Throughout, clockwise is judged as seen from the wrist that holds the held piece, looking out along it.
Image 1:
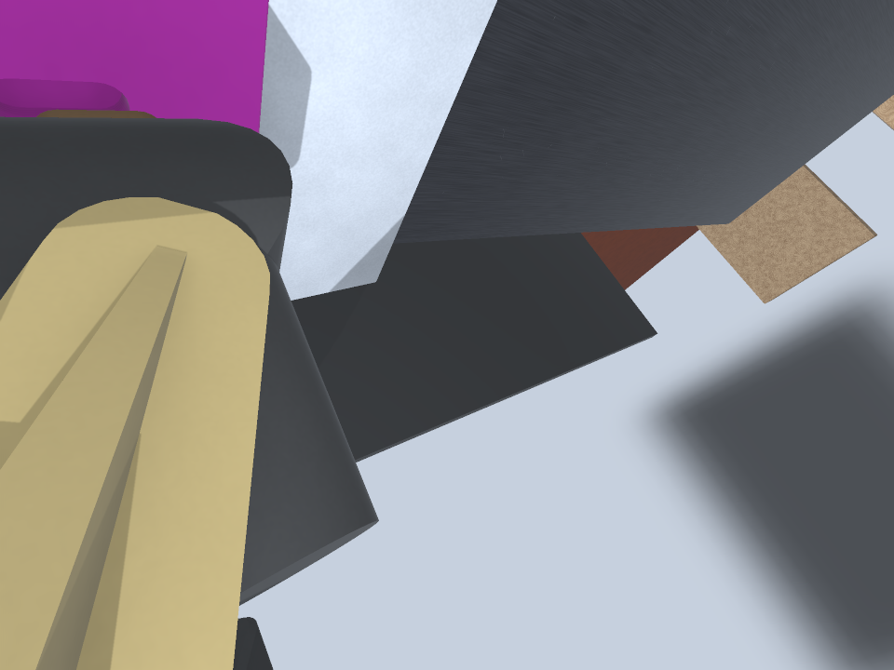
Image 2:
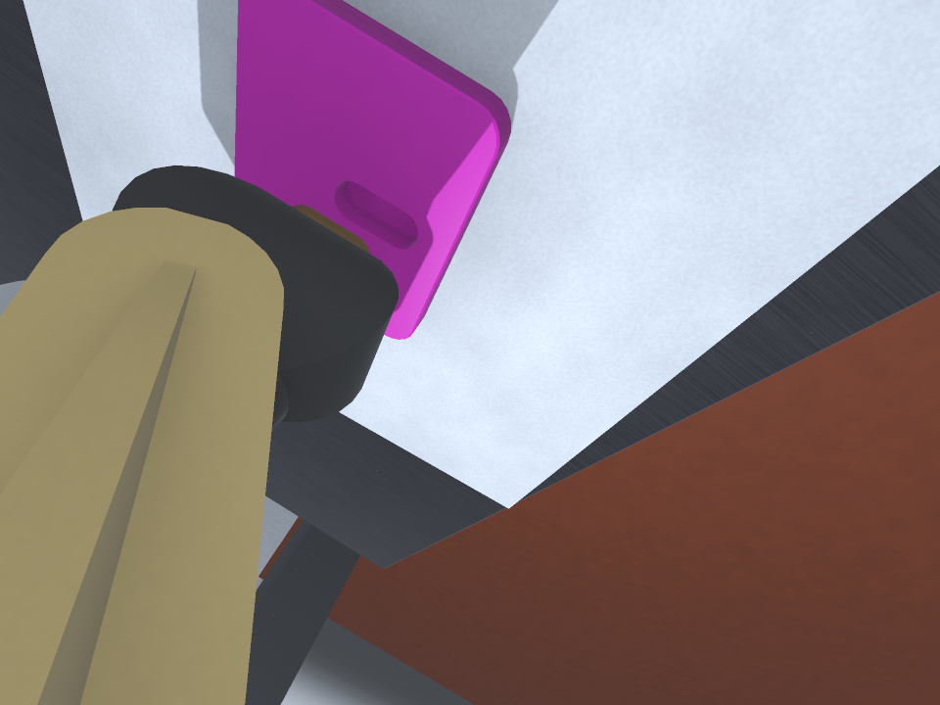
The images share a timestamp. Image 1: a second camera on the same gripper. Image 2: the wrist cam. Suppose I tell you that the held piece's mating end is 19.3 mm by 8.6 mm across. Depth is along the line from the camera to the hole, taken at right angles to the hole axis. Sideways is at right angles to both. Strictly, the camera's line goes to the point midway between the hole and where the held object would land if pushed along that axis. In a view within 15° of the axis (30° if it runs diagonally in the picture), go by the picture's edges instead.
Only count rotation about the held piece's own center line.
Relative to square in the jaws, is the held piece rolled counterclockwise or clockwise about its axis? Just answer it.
Counterclockwise
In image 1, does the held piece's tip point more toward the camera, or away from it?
Away
